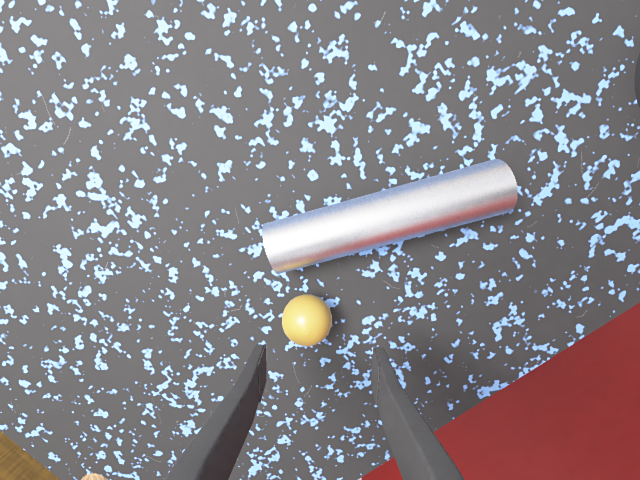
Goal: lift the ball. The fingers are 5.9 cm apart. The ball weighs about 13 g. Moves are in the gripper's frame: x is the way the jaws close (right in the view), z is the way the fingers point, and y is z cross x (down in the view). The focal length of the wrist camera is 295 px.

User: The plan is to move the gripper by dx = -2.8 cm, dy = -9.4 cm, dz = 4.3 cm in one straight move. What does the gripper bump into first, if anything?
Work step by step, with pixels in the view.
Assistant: Path of the gripper's tip: [319, 364] to [279, 188]
Height above the table: 6.1 cm to 1.8 cm
After 6.7 cm, a finger hits the steel rod at [343, 234].
Answer: The steel rod

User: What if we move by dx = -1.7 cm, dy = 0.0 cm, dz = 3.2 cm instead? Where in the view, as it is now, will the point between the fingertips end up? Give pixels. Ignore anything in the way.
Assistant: [293, 332]

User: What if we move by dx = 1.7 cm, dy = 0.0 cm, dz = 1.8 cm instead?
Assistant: [347, 346]
